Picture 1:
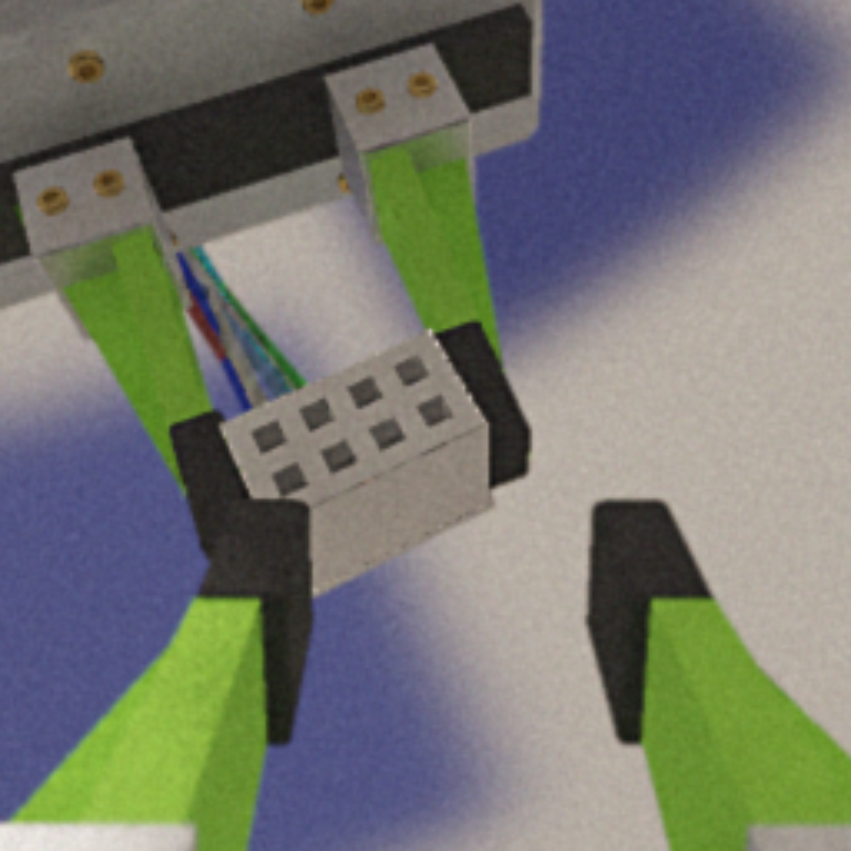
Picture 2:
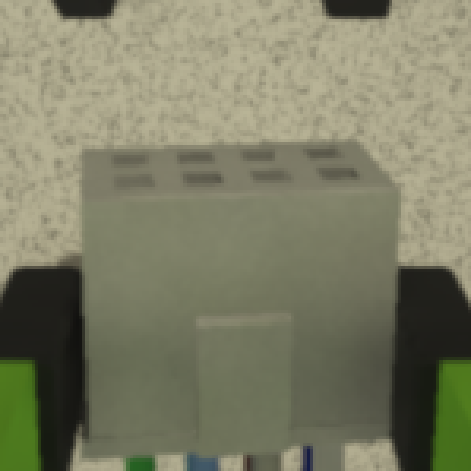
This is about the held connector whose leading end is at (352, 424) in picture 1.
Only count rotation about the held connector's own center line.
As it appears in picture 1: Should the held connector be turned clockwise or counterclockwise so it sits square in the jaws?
Clockwise
